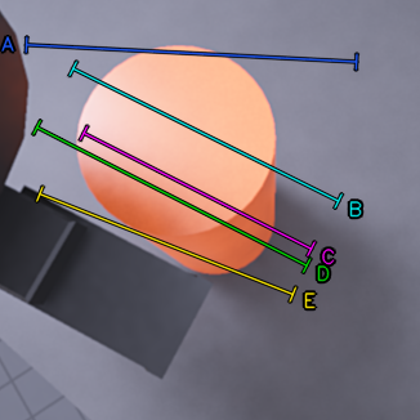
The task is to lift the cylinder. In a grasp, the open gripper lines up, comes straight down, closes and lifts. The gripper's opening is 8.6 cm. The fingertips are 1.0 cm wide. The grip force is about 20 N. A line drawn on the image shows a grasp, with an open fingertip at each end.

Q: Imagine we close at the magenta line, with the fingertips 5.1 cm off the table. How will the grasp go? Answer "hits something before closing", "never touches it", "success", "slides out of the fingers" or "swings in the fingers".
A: success
